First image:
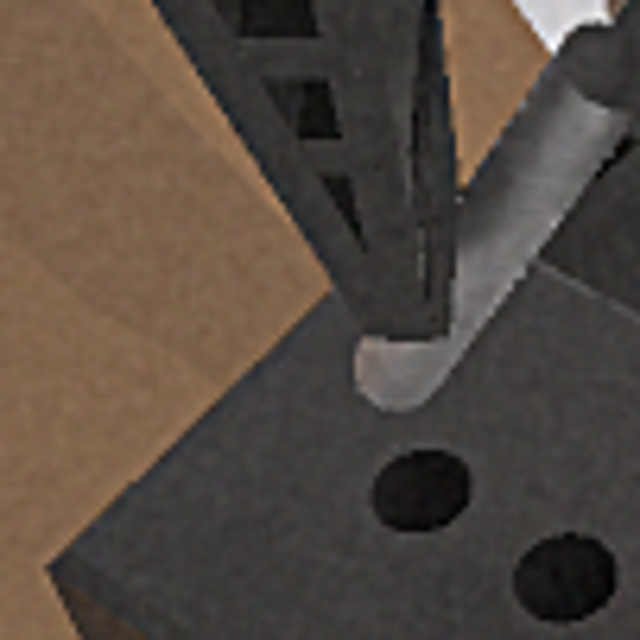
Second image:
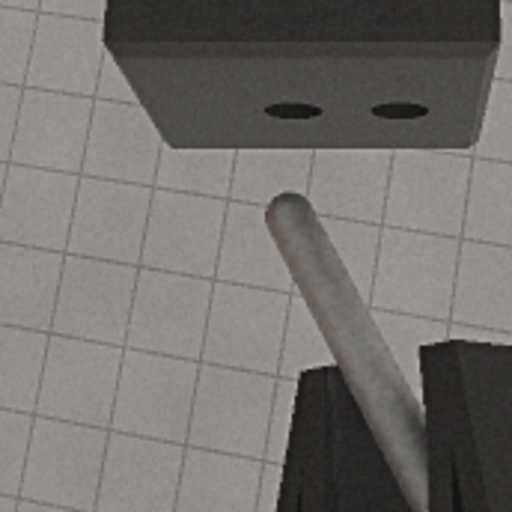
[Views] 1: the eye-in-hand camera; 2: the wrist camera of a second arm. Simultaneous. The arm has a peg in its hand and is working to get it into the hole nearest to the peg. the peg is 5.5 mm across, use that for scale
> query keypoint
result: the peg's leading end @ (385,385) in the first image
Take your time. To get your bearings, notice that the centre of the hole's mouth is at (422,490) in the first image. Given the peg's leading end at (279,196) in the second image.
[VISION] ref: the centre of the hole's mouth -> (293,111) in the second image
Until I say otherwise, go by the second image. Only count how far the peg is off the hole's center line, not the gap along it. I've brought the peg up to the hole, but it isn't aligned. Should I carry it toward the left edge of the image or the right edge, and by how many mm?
The right edge, 1 mm
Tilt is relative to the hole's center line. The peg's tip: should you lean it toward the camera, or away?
toward
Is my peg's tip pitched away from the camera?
Yes.
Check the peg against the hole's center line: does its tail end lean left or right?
Right
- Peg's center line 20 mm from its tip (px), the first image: (488,238)
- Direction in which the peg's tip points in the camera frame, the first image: [-0.39, 0.48, 0.79]
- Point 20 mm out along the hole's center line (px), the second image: (287,289)
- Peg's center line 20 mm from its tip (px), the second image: (362,355)
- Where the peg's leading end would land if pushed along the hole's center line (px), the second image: (282,110)
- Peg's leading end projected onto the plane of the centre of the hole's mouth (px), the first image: (413,477)
